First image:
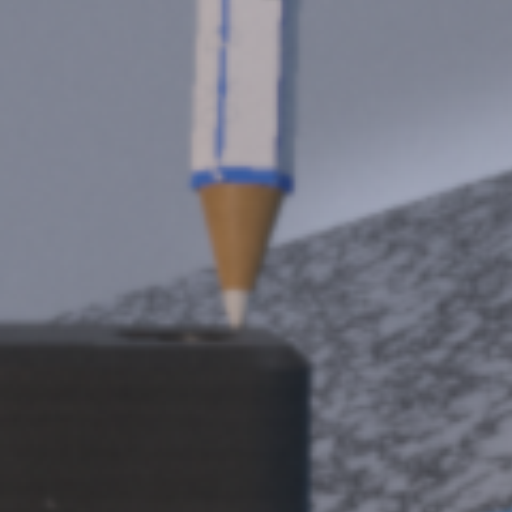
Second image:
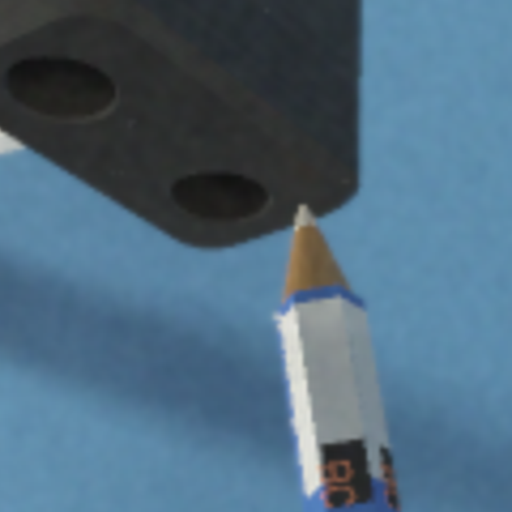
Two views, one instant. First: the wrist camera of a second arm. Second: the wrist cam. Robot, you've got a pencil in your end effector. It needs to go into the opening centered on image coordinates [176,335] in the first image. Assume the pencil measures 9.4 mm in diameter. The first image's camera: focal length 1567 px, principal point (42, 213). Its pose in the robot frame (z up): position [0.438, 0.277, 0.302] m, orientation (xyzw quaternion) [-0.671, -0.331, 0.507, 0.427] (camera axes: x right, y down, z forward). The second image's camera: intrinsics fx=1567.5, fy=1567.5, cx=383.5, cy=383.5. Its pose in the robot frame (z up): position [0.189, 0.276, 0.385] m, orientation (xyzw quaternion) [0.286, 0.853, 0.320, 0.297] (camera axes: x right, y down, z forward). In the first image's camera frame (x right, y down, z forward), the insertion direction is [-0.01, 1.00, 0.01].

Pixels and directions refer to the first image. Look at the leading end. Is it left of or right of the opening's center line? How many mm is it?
right, 5.2 mm
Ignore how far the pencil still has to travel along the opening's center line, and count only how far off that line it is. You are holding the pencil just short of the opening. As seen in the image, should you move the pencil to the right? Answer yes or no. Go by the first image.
No
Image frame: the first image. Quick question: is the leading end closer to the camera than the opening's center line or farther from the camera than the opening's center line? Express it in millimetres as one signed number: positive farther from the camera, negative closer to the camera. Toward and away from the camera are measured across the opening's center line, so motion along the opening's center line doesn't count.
7.3
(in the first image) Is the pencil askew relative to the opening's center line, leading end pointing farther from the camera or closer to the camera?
closer
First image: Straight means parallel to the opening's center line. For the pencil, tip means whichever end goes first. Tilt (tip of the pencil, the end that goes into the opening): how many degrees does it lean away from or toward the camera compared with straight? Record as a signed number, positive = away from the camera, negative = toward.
-10°
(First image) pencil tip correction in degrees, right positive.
2
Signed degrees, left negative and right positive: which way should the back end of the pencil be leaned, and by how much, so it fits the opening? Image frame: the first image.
-2°
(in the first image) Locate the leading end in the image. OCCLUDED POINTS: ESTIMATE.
(236, 327)
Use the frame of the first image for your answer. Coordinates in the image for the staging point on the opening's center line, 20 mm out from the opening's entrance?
(180, 102)
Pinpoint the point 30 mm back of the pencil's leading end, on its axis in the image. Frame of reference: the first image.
(249, 6)
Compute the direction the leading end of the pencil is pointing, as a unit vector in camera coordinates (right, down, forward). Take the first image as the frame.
[-0.06, 0.99, -0.16]
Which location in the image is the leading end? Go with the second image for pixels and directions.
(303, 207)
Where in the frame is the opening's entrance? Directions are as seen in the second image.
(219, 199)
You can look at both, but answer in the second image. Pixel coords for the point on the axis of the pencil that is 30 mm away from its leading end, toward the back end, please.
(343, 459)
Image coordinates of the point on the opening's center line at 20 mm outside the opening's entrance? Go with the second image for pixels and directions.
(210, 369)
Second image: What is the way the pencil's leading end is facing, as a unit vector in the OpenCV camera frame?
[-0.16, -0.88, 0.44]
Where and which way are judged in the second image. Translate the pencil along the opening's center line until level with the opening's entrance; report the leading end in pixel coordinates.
(303, 206)
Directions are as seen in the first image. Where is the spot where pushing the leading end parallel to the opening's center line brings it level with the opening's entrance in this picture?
(236, 329)
